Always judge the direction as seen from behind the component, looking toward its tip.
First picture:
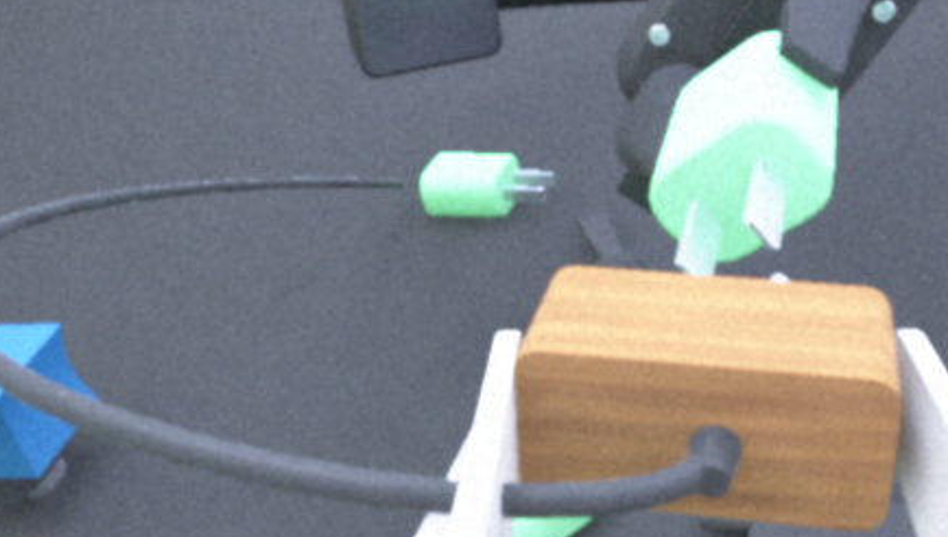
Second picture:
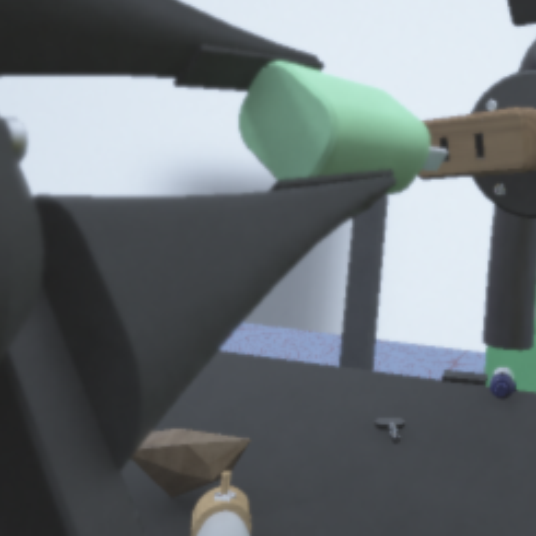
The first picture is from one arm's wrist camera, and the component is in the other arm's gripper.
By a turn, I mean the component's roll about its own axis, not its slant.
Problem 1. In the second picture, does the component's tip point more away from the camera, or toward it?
away

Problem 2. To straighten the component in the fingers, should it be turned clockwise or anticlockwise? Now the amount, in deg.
18 degrees clockwise

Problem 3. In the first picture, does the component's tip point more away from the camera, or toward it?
toward
